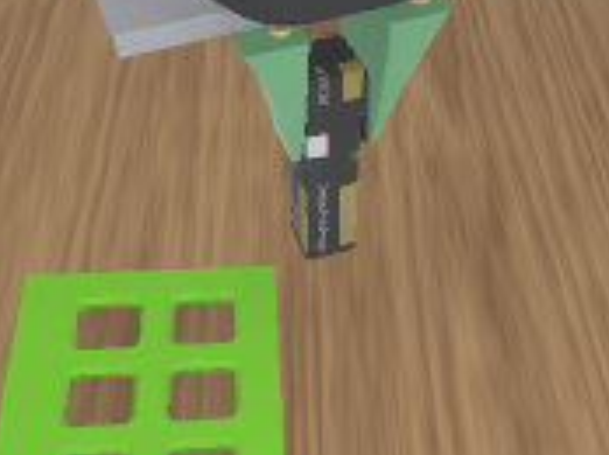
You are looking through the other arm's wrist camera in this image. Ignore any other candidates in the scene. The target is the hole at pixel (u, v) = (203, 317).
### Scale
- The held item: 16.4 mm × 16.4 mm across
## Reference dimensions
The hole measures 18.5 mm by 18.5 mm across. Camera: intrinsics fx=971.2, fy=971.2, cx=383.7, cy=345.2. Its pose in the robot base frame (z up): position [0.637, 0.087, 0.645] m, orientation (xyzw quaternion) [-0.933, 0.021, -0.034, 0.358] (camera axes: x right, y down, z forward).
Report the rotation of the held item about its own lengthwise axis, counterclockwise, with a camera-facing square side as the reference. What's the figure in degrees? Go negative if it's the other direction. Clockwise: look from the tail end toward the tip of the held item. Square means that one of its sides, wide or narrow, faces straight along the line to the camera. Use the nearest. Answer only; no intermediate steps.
21
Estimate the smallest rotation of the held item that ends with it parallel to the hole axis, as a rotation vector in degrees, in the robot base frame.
[-5, 0, 0]
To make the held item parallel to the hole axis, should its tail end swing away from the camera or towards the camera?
away
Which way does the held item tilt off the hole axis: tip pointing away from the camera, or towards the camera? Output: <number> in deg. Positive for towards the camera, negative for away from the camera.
-5
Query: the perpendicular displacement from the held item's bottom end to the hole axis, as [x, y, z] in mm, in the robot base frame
[-36.4, -25.1, 0.0]
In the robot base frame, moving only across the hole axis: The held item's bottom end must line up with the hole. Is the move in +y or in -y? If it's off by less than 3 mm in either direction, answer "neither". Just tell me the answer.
-y
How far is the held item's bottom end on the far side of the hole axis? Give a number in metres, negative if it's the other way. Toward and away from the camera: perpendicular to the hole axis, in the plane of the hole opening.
0.023
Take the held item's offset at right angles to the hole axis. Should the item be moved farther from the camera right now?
No
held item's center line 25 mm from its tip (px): [323, 179]
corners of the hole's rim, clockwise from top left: [173, 297], [234, 294], [234, 338], [171, 341]
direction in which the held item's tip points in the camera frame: [-0.06, 0.60, 0.80]
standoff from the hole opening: 0.009 m
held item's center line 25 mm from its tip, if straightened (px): [323, 173]
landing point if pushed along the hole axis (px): [322, 259]
